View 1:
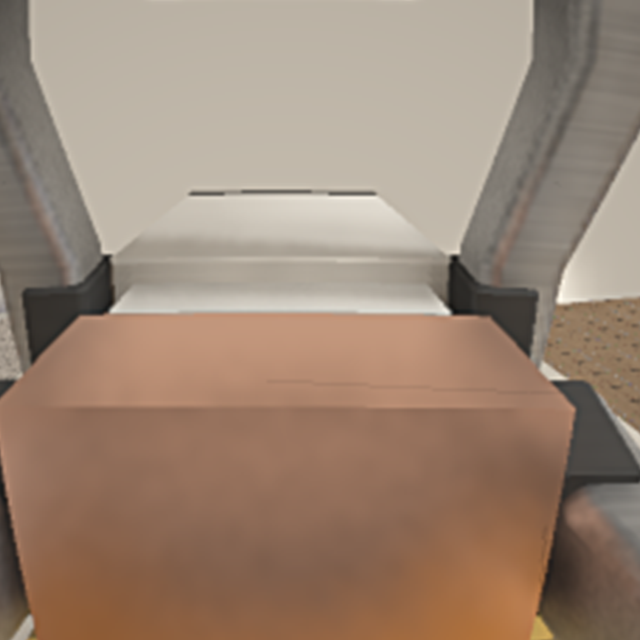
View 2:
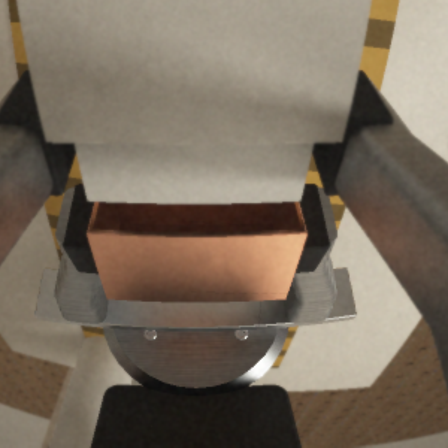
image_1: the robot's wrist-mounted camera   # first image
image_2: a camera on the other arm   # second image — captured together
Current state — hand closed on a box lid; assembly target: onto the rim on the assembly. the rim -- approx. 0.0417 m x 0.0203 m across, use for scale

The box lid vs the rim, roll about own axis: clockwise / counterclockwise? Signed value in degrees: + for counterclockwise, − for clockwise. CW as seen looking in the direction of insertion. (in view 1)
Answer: 0
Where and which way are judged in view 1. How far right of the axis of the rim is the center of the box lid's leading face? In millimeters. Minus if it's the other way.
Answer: 0.6
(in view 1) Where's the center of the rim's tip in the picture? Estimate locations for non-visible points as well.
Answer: (279, 390)
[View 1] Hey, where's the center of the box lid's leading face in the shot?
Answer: (284, 414)
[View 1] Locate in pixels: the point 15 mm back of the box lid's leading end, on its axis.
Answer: (283, 473)
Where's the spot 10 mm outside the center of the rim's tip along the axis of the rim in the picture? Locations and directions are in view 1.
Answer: (278, 422)
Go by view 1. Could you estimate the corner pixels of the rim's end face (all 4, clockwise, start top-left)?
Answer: (108, 313), (451, 314), (438, 463), (120, 462)
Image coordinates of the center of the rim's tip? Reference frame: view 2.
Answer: (194, 169)
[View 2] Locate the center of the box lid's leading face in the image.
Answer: (197, 194)
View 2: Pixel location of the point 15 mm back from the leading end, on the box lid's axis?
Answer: (196, 236)
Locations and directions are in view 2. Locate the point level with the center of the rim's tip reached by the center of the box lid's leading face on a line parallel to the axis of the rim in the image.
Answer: (197, 168)
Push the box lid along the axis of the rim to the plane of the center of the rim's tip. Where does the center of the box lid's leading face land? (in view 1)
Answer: (284, 390)
